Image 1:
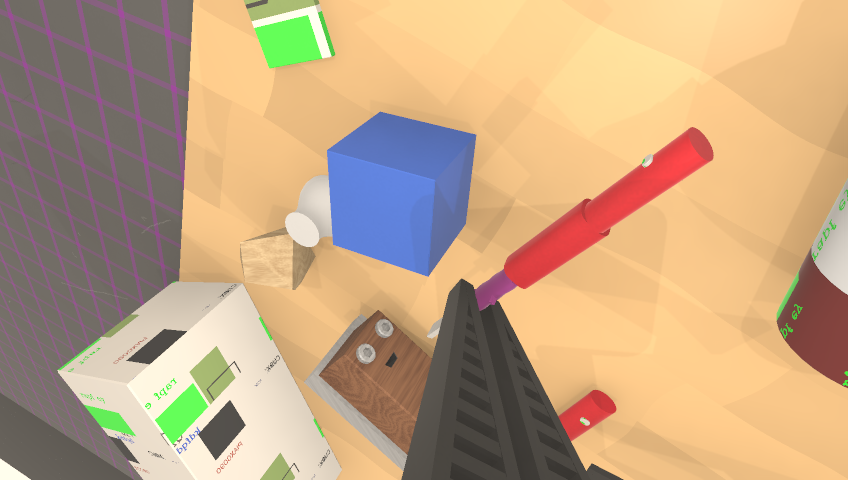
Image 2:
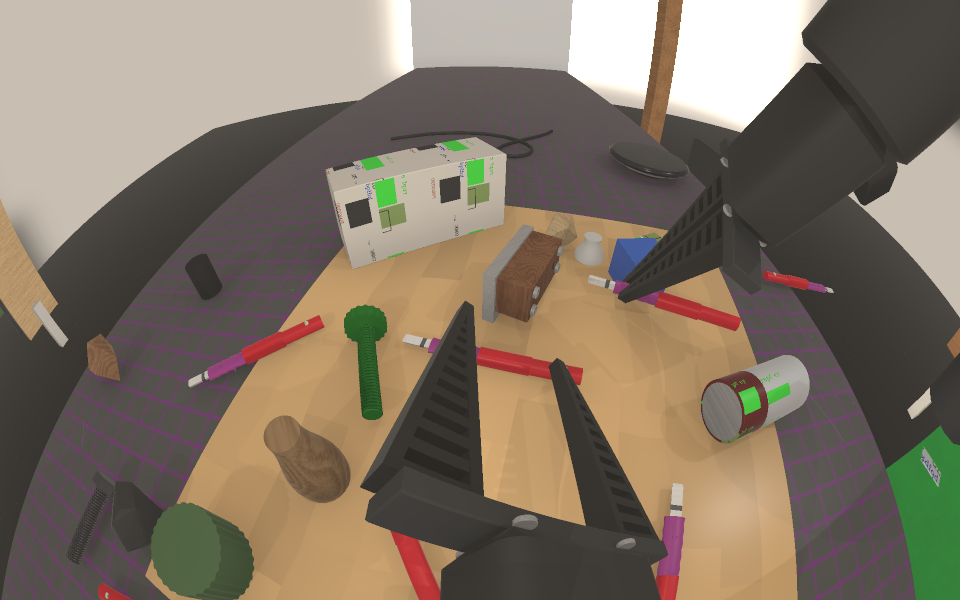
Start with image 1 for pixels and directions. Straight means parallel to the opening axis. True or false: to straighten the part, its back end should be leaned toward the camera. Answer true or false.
false
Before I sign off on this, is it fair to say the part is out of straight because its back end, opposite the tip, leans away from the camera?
No
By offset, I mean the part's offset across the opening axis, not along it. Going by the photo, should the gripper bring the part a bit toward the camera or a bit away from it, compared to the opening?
A bit toward the camera, 1.2 mm.
